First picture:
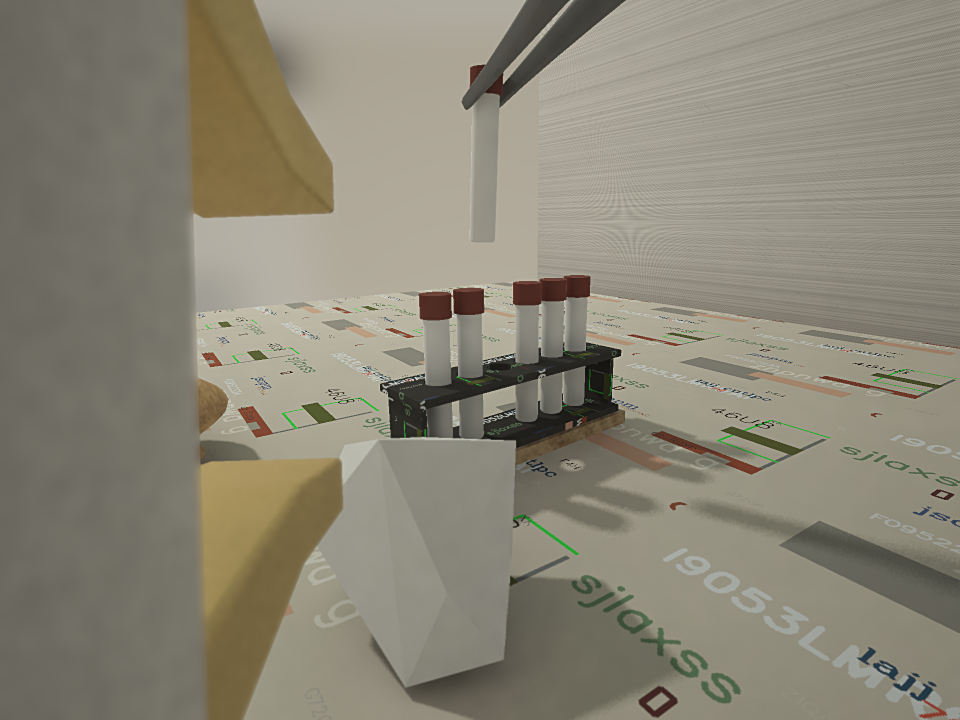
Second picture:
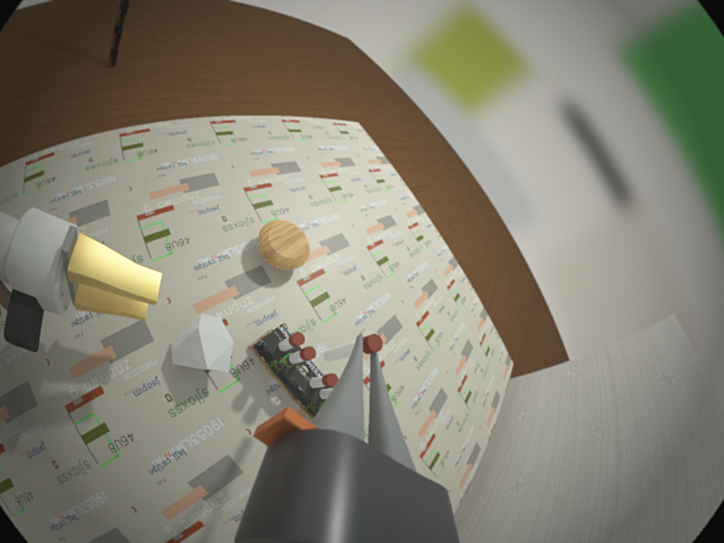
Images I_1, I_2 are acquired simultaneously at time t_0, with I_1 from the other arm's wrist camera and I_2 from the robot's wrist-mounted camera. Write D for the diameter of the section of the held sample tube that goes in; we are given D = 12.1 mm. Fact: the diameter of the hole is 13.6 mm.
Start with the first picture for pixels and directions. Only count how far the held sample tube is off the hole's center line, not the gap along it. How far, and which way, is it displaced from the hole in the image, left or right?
7.8 mm left

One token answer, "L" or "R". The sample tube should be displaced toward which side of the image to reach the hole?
R

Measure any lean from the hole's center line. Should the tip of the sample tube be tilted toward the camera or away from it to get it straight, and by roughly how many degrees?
Toward the camera, 2°

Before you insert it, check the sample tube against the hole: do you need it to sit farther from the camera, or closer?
Farther

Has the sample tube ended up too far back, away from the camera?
No

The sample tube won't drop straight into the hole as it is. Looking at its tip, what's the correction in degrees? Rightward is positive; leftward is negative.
+2°
